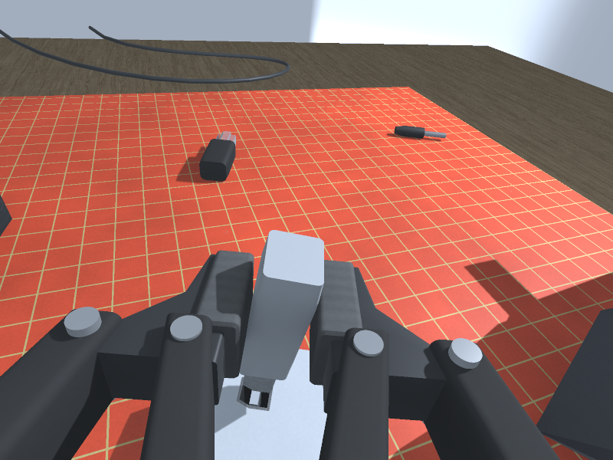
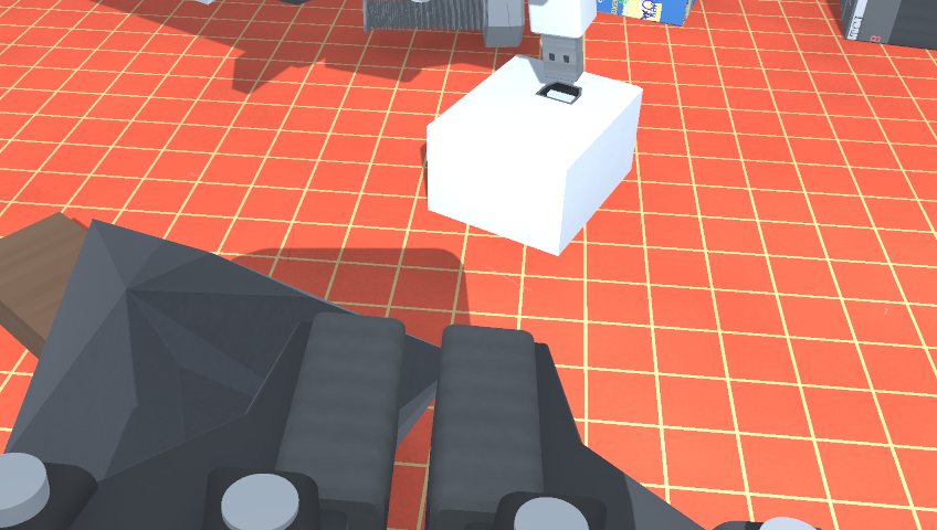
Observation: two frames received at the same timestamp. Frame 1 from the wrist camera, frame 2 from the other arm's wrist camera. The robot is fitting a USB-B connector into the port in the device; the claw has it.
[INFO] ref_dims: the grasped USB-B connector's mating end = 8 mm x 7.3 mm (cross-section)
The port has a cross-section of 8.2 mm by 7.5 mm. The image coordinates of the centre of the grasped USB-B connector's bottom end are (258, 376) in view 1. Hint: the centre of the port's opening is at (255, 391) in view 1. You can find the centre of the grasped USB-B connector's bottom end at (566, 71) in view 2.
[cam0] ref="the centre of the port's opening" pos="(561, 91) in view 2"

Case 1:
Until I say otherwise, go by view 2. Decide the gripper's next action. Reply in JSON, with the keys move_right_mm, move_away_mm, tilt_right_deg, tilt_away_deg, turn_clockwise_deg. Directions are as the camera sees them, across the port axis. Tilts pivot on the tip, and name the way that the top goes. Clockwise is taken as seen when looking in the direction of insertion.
{"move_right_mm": -0.8, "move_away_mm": 0.8, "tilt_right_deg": 7, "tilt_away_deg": 5, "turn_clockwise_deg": 4}
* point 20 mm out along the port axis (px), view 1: (256, 347)
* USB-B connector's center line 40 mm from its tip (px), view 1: (287, 282)
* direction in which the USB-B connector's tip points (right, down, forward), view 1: [-0.22, 0.70, 0.68]
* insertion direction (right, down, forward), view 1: [-0.09, 0.78, 0.62]
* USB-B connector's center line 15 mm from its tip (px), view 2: (563, 12)
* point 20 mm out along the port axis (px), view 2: (568, 10)
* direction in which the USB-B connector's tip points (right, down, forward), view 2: [0.12, 0.73, 0.67]
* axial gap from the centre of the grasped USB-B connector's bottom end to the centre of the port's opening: 6 mm
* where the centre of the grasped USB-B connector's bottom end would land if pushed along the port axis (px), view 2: (564, 93)
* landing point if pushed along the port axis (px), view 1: (257, 387)
